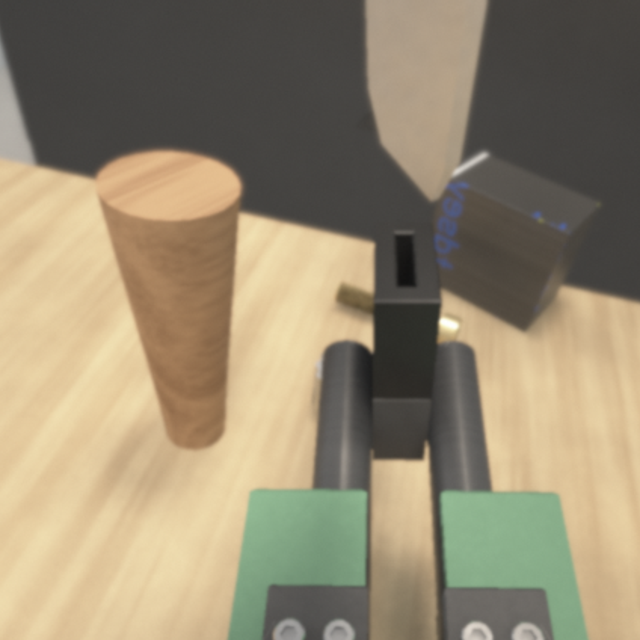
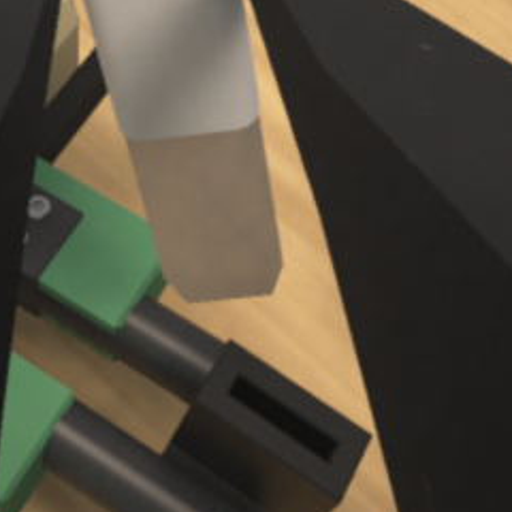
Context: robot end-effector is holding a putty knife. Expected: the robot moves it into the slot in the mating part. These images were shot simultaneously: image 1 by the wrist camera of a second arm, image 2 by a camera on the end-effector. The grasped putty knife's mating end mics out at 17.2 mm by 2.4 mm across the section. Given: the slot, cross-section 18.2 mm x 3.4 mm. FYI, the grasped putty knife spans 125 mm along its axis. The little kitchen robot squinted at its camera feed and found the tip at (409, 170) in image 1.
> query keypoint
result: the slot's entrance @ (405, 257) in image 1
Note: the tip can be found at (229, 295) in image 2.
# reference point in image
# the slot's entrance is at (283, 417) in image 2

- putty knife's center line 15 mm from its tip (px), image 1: (415, 75)
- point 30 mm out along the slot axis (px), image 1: (414, 89)
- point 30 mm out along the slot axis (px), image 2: (333, 355)
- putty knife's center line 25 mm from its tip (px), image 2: (206, 191)
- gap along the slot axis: 25.0 mm
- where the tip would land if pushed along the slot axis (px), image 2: (199, 351)
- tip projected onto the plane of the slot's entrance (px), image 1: (402, 311)
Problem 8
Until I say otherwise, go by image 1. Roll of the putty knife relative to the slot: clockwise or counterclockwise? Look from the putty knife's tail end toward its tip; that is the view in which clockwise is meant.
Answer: counterclockwise
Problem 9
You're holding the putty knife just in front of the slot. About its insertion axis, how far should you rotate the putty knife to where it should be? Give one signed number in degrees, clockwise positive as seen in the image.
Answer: +33°
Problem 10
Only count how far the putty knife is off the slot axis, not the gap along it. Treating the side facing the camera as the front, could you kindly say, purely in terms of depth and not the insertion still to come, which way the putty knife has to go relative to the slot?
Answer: Toward the back
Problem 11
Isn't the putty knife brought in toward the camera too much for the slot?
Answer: Yes
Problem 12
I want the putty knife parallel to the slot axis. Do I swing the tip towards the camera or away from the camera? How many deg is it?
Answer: 21° towards
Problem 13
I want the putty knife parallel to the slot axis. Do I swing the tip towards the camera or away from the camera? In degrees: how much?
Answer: 21° towards
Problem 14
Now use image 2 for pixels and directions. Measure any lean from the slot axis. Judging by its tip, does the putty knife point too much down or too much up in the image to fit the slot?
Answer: down
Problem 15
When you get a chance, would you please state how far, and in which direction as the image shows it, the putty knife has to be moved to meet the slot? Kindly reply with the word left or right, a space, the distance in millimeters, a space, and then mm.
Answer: right 13.4 mm
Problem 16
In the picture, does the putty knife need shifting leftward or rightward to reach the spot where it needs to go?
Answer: It needs shifting rightward.
